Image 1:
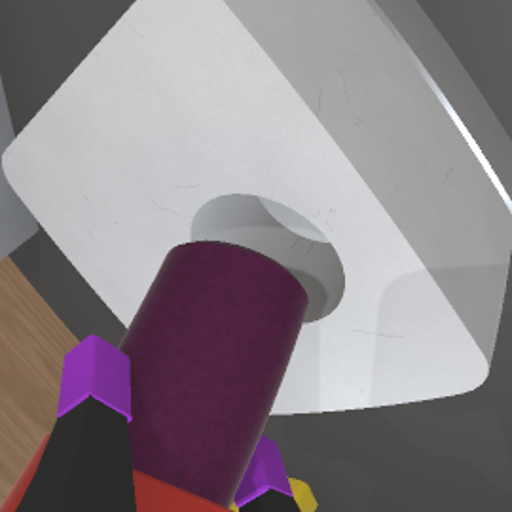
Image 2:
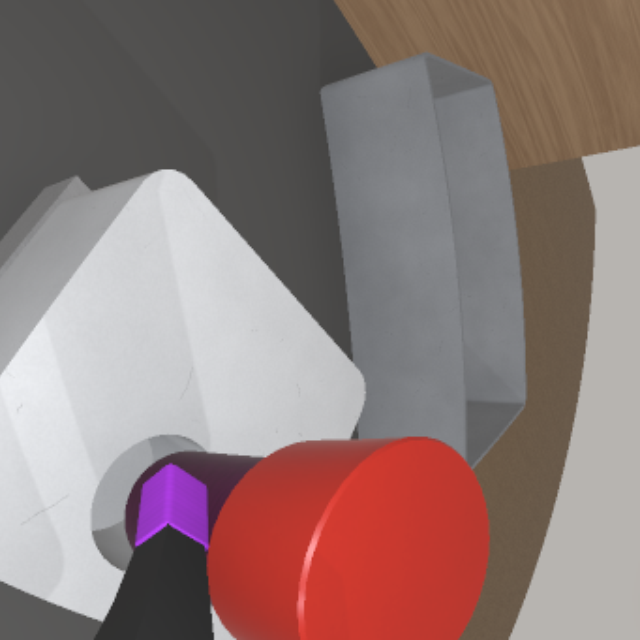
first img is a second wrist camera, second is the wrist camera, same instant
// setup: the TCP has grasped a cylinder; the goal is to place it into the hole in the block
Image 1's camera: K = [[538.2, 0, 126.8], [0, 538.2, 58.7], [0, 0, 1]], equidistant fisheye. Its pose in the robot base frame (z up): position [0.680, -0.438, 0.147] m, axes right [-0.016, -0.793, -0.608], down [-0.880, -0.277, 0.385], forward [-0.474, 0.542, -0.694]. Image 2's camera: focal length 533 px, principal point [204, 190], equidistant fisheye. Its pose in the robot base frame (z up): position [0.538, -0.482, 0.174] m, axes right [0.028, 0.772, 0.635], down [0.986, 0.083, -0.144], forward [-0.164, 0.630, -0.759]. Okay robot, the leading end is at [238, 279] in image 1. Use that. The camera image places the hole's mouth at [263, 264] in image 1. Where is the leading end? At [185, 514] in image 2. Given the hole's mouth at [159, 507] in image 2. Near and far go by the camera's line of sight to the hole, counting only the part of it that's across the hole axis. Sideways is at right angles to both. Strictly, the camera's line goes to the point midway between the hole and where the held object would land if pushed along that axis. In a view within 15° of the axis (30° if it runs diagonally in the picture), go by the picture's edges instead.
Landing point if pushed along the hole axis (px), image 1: [253, 258]
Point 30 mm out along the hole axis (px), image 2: [249, 551]
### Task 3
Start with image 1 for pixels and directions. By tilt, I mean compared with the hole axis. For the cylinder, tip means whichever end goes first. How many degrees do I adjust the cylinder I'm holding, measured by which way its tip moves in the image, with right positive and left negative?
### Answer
13°
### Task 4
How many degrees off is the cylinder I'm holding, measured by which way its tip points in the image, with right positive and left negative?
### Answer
-13°
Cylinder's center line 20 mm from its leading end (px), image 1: [200, 365]
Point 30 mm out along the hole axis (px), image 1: [185, 368]
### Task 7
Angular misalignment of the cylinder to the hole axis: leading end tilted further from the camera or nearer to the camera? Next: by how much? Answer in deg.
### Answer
10 degrees nearer
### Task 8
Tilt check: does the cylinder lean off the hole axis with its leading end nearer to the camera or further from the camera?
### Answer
Nearer
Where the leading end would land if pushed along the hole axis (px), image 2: [168, 505]
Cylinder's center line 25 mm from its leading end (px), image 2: [245, 533]
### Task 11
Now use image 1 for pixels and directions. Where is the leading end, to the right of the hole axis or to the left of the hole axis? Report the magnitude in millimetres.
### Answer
2.5 mm left
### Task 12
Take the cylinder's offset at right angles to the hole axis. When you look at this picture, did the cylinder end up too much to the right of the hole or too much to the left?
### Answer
left
